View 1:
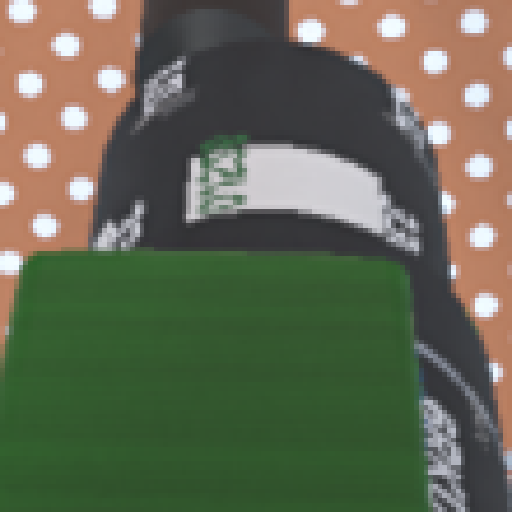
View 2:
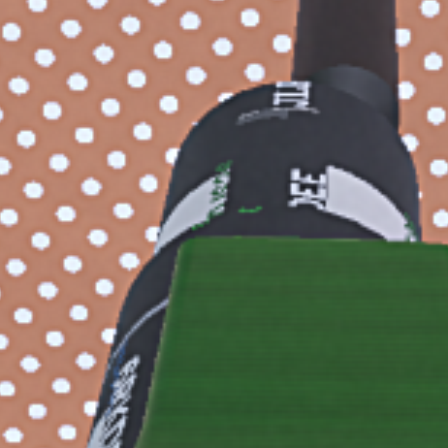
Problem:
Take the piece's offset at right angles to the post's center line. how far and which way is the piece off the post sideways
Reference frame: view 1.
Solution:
3.9 mm right
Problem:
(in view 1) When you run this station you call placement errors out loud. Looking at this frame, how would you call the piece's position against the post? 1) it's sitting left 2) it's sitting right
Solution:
2
